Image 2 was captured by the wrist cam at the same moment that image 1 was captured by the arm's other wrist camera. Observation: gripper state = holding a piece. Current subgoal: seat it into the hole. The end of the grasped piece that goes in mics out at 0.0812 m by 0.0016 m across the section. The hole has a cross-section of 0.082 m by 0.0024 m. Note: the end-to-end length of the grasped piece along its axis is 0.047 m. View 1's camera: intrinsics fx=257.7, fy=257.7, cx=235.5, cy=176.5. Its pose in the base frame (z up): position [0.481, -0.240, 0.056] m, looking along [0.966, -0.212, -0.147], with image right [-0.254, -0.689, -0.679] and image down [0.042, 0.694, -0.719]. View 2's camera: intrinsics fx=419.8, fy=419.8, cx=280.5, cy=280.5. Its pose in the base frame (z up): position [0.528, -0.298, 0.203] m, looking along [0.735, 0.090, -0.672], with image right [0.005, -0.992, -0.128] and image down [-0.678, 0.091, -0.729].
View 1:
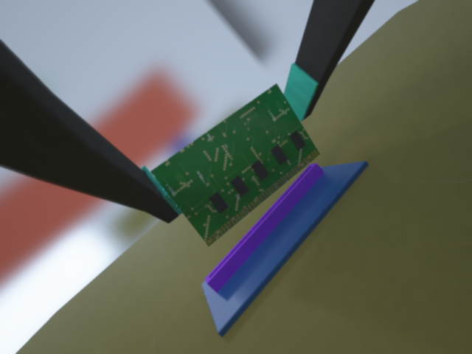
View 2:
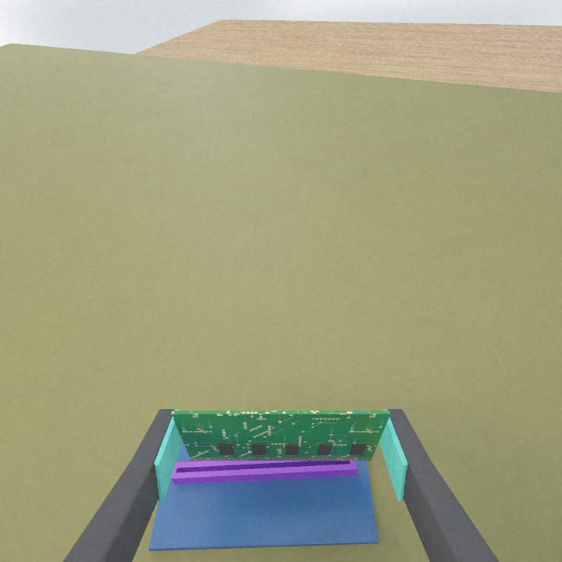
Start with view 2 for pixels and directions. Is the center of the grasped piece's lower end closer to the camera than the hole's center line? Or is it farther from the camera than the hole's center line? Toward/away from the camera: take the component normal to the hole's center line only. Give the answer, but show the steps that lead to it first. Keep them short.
View 2: bottom at (281, 459), hole at (261, 465)
View 1: bottom at (267, 197), hole at (263, 218)
Let g be the gap along the axis, d the offset away from view 2's camera, and s the offset to the right in view 2
s ≈ 9.3 mm
In view 2 it looks -0.9 mm out along the axis: 0.43 g + 0.9 d - 0.05 s = -0.9
In view 1 it looks 6.5 mm out along the axis: 0.94 g + 0.29 d + 0.16 s = 6.5
Solving: g = 6.4 mm, d = -3.6 mm
Final answer: closer
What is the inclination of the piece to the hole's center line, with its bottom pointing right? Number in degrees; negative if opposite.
-6
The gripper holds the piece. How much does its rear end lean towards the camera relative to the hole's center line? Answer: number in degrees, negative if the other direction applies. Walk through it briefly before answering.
Bottom at (281, 459)
30 mm back along its center line: (281, 431)
If it were straight, that would be at (271, 426)
The difference has a component of 7.7 px closer to the camera
At about 2.28 px/mm, that's 7.7 / 2.28 = 3.4 mm
Its rear end leans asin(3.4 / 30) = 7° that way, so its bottom points farther from the camera
Final answer: 7
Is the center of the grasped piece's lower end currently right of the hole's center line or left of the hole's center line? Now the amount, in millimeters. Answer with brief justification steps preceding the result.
Bottom at (281, 459), hole at (261, 465)
Gap along the axis ≈ 6.3 mm
Pushed straight in, it lands at (282, 465)
Its miss has a component of 20.2 px right
Scale that way ≈ 2.18 px/mm
Offset = 20.2 / 2.18 = 9.3 mm
Final answer: right, 9.3 mm
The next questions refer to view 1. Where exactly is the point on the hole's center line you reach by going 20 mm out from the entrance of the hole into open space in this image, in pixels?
(237, 192)
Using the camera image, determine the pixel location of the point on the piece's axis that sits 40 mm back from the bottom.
(225, 136)
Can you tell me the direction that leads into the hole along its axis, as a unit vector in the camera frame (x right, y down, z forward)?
[0.68, 0.72, 0.15]
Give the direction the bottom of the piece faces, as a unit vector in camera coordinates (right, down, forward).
[0.56, 0.80, 0.19]
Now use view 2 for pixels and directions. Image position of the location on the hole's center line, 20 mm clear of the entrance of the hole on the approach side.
(254, 446)
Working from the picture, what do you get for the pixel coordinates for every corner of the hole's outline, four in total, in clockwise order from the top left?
(179, 467), (347, 458), (347, 464), (178, 472)
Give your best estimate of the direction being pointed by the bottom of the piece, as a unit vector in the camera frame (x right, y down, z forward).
[0.00, 0.68, 0.73]
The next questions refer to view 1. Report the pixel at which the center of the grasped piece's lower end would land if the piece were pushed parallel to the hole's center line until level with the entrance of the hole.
(275, 205)
